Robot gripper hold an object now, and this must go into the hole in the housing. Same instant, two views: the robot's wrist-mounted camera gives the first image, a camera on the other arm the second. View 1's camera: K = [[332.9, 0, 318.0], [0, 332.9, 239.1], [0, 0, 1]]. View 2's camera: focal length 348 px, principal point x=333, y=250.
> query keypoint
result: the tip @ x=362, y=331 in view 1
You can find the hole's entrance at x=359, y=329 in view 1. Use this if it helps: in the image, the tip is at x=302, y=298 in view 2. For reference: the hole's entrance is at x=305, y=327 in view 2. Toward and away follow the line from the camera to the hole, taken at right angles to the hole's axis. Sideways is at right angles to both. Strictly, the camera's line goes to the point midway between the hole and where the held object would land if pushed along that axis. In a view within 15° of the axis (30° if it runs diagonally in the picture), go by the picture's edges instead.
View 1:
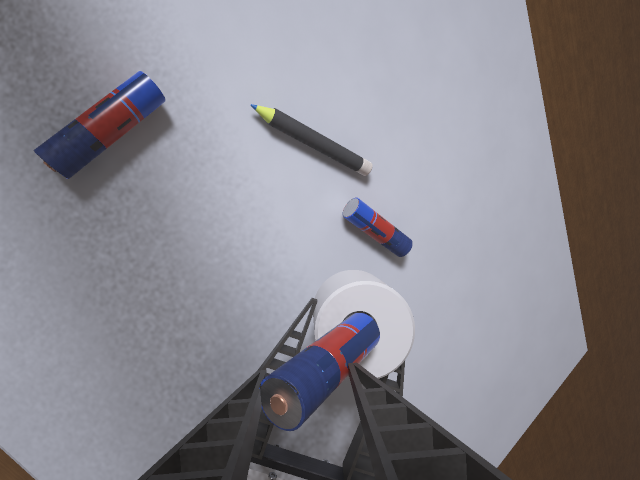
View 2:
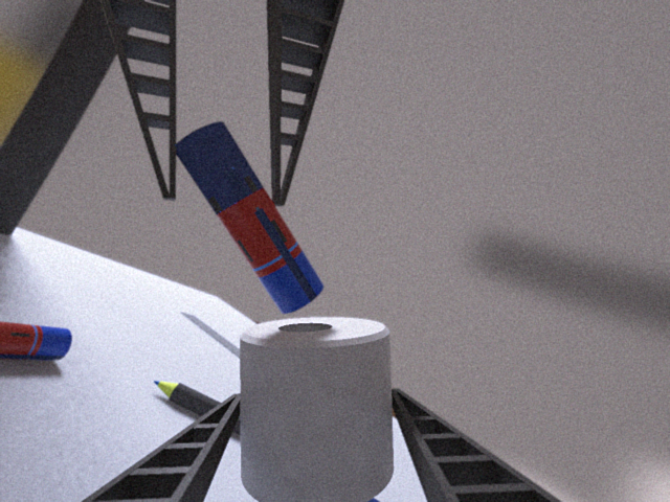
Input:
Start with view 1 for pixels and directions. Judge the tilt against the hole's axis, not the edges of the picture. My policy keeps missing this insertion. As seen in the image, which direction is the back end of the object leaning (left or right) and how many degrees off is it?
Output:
Left, 31 degrees

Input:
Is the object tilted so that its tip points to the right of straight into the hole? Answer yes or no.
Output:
yes

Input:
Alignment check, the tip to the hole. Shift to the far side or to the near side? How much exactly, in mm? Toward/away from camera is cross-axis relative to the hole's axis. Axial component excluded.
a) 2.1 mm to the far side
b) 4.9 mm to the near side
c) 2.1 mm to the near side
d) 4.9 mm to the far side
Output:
a
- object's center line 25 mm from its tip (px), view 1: x=338, y=352
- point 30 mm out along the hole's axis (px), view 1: x=370, y=351
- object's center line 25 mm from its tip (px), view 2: x=265, y=240
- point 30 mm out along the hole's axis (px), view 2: x=304, y=243
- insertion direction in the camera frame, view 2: [0.02, 1.00, -0.05]
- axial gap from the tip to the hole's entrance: 9.9 mm
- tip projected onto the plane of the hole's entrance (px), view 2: x=303, y=326
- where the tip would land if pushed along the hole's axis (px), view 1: x=359, y=325

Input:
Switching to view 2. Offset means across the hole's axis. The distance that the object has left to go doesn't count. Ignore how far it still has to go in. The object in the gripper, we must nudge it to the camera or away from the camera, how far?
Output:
To the camera, 2.2 mm.

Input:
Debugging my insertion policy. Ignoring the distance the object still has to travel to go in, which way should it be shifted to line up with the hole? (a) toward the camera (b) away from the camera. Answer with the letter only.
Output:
a
